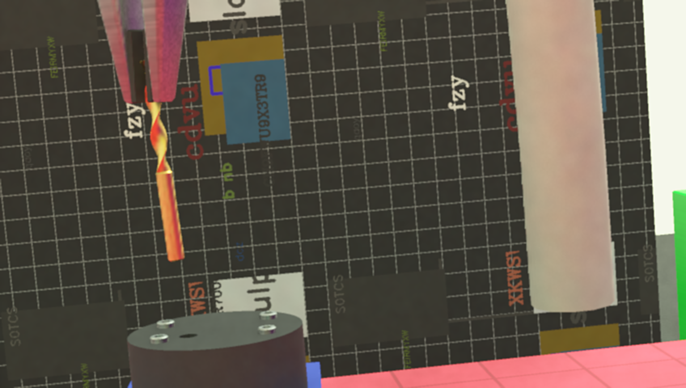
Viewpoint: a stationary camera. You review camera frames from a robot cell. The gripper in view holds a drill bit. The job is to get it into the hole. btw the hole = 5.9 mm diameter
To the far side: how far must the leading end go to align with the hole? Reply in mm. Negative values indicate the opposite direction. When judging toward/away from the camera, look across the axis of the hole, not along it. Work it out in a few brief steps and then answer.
Leading end at (176, 259), hole at (188, 335)
Gap along the axis ≈ 24.9 mm
Pushed straight in, it lands at (184, 339)
Its miss has a component of 3.1 px to the near side
Scale that way ≈ 0.67 px/mm
Offset = 3.1 / 0.67 = 4.6 mm
Answer: 4.6
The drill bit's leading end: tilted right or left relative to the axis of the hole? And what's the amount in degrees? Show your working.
Leading end at (176, 259)
30 mm back along its center line: (162, 163)
If it were straight, that would be at (167, 162)
The difference has a component of 4.8 px left
At about 3.33 px/mm, that's 4.8 / 3.33 = 1.4 mm
Its upper end leans asin(1.4 / 30) = 3° that way, so its leading end points right
Answer: 3 deg right
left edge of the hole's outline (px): (178, 336)
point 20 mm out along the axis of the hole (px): (182, 272)
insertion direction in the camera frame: [0.08, 0.99, 0.11]
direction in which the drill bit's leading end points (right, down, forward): [0.12, 0.98, 0.16]
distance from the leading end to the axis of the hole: 4.9 mm
